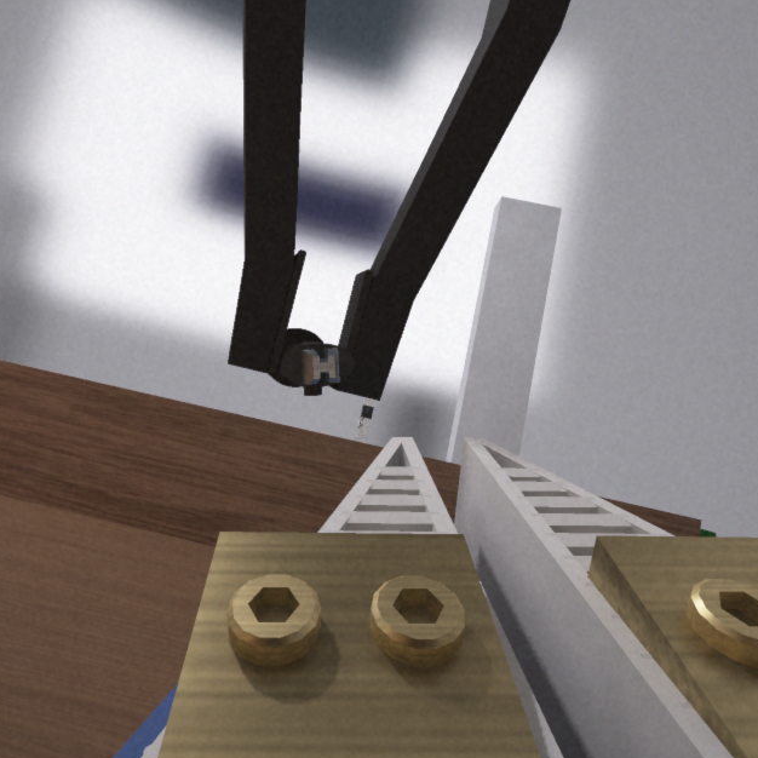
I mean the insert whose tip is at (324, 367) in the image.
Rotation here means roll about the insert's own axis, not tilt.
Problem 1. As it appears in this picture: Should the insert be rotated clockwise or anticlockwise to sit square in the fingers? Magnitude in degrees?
clockwise, 17.3°

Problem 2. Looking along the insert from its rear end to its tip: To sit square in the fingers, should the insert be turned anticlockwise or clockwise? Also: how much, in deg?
anticlockwise, 17.3°
